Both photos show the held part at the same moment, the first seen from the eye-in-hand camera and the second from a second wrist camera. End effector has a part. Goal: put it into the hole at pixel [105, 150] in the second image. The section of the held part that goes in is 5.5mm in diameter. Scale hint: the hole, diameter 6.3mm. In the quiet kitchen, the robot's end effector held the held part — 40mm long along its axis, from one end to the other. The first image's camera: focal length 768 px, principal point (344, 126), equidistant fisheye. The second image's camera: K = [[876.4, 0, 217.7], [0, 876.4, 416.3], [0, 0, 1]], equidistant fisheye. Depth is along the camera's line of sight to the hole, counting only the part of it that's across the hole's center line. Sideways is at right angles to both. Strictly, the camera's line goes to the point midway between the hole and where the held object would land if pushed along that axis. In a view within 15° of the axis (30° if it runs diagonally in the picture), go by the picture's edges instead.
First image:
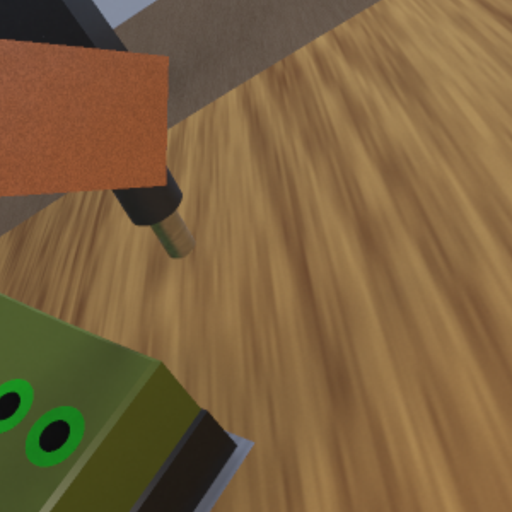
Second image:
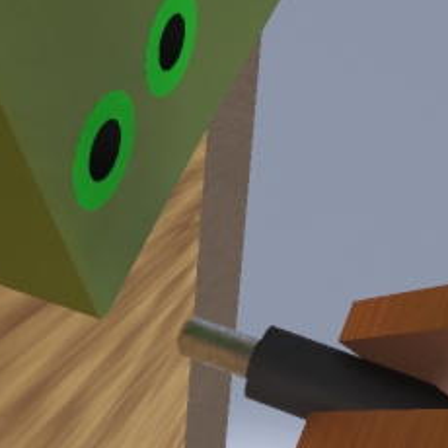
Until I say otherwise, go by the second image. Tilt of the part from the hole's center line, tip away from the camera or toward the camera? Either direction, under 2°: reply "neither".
neither
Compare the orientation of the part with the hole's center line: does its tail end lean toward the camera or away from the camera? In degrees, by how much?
1° away
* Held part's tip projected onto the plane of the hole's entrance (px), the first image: (188, 258)
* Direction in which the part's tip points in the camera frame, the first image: [0.31, 0.78, 0.54]
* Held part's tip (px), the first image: (183, 250)
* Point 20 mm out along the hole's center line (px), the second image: (307, 208)
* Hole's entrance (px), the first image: (54, 436)
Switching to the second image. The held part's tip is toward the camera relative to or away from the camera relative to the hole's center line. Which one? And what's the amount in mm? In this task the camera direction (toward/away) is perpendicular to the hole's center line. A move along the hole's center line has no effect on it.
36.6 mm away
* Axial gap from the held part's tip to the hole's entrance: 1.9 mm
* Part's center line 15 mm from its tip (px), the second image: (288, 372)
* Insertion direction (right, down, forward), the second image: [-0.92, -0.34, 0.22]
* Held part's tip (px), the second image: (183, 333)
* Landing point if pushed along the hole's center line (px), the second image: (170, 329)
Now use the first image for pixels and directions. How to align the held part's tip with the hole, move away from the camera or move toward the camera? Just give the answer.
Toward
